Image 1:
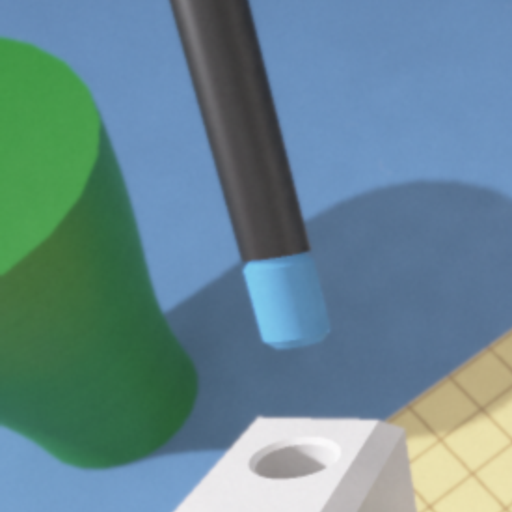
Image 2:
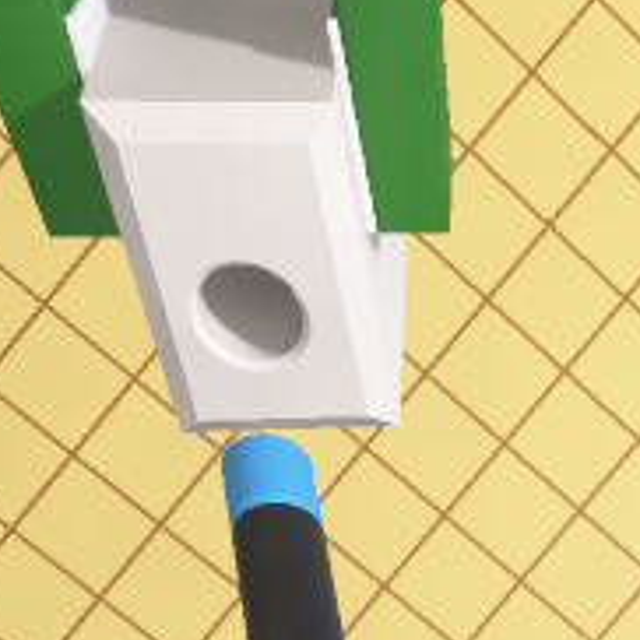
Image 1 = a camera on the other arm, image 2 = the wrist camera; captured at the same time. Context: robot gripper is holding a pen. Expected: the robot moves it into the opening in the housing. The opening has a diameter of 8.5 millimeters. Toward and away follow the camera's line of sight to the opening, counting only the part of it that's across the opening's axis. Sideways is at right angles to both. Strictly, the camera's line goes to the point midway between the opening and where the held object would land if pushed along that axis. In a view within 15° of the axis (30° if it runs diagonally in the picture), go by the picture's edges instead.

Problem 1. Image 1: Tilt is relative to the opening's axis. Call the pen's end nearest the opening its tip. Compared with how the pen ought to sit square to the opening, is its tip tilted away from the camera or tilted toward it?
Toward it

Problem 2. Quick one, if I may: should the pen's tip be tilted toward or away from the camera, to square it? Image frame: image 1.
Away

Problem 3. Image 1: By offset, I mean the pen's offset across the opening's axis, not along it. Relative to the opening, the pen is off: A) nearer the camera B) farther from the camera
B

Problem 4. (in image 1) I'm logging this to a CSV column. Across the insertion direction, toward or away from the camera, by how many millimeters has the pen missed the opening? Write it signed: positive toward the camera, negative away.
-6.9

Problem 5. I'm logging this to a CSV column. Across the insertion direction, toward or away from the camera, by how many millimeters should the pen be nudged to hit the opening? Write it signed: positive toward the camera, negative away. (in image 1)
6.9

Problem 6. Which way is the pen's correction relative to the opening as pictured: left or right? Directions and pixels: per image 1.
Left

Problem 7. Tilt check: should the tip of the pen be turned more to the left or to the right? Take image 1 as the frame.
left

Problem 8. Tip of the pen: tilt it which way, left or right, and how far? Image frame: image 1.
3° to the left

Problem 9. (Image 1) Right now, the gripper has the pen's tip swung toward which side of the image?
Right
